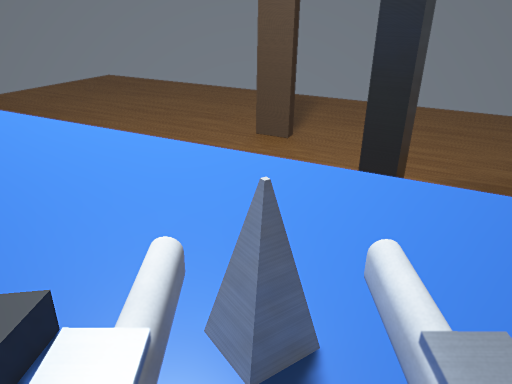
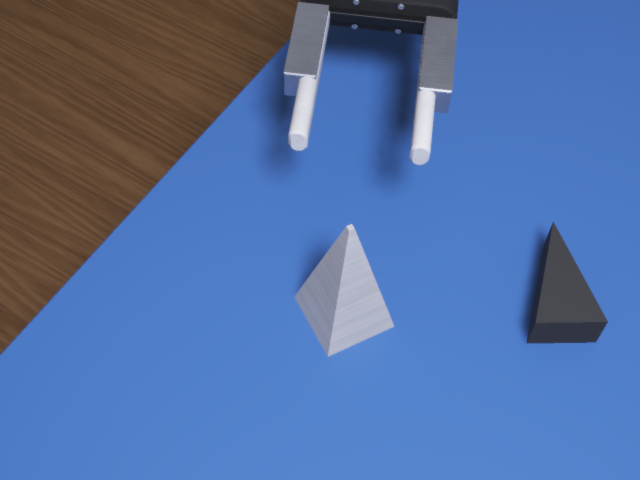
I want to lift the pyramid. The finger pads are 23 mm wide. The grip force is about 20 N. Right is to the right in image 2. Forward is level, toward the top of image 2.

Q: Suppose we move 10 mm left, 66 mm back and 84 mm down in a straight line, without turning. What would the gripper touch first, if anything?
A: Nothing
